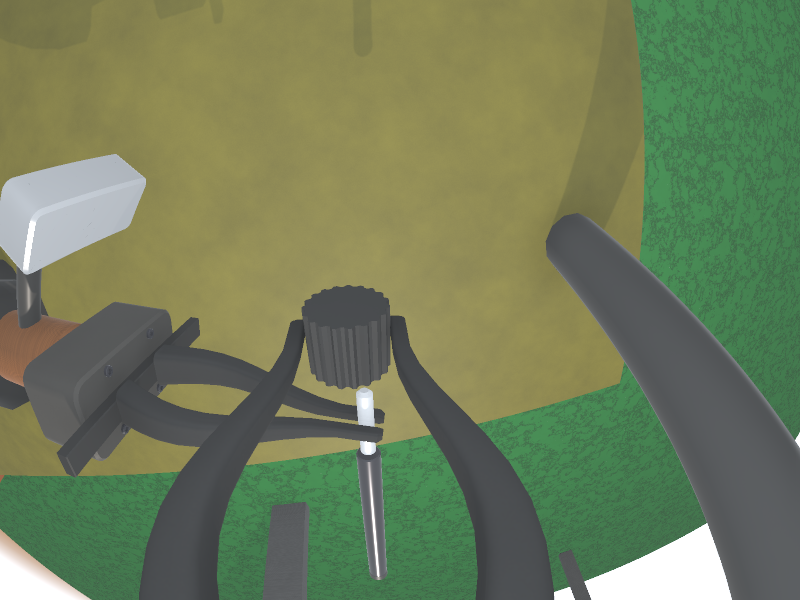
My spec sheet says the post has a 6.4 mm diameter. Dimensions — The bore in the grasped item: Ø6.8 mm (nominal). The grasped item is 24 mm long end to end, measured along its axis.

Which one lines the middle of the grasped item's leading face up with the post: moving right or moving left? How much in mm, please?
4.4 mm right
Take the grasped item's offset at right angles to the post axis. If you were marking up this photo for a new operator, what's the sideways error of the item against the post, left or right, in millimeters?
Left, 4.4 mm
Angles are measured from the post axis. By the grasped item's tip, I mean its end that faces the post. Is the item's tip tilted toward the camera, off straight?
No.
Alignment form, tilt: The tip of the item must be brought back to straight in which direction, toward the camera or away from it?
The tip must be brought back 6° toward the camera.
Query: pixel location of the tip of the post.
(364, 390)
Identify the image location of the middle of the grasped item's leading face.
(350, 362)
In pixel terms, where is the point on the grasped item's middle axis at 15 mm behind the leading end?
(347, 327)
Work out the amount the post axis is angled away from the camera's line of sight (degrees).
55
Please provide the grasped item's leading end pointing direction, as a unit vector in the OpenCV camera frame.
[0.01, 0.86, 0.52]
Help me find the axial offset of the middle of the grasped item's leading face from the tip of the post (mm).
12.9
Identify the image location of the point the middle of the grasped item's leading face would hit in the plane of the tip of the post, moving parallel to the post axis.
(352, 391)
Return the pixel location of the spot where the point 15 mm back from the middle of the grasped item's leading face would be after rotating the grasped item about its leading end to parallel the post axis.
(347, 325)
